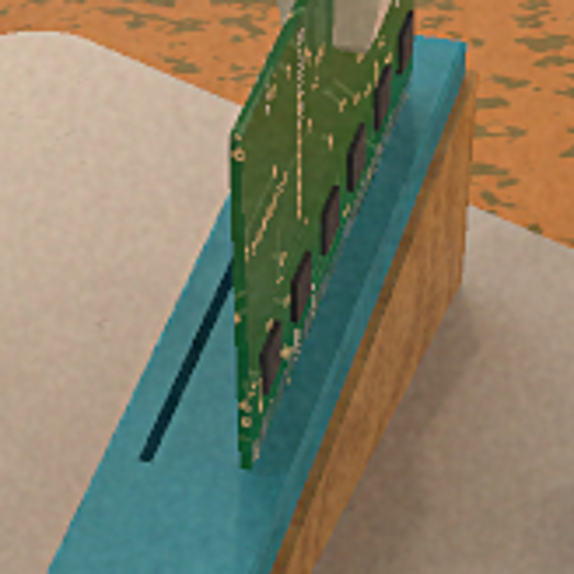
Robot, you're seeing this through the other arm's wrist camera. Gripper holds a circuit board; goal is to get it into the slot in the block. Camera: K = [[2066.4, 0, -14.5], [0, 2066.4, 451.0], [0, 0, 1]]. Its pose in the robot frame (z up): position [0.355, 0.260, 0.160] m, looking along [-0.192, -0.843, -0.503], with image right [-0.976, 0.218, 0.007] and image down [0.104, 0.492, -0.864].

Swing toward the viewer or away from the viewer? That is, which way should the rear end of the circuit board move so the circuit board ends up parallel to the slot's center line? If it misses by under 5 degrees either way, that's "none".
none
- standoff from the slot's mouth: 1.3 mm
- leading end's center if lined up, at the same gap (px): (239, 248)

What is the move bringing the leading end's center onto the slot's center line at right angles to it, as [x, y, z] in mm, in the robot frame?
[11.7, -7.3, -0.3]
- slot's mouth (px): (239, 255)
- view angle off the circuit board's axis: 48 degrees
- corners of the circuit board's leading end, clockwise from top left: (398, 91), (408, 93), (255, 460), (244, 458)
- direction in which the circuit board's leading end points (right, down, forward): [0.11, 0.68, 0.72]

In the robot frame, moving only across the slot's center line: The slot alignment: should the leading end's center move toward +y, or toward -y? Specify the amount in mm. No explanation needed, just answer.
-y, 7.3 mm

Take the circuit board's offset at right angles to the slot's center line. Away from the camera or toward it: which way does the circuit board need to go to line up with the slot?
away

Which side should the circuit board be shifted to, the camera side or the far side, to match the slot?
The far side, 3.1 mm.
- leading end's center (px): (332, 260)
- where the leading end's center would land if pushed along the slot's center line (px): (332, 267)

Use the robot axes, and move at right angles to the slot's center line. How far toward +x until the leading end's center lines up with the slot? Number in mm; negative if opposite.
11.7

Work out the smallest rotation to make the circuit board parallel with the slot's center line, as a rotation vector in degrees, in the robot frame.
[0, 0, 0]
